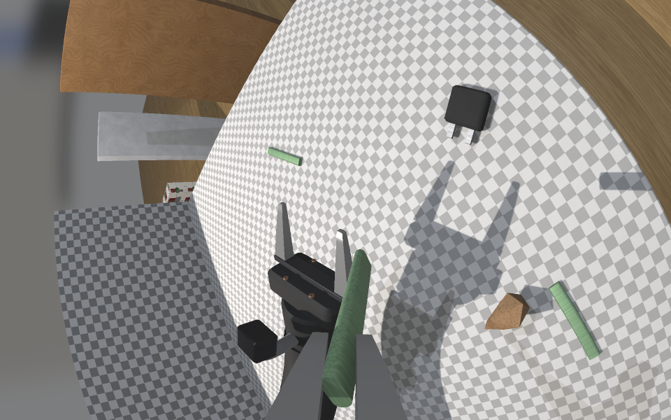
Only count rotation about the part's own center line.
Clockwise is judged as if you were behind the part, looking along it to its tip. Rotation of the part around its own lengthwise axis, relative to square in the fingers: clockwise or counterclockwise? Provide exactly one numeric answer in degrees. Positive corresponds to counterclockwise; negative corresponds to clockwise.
28
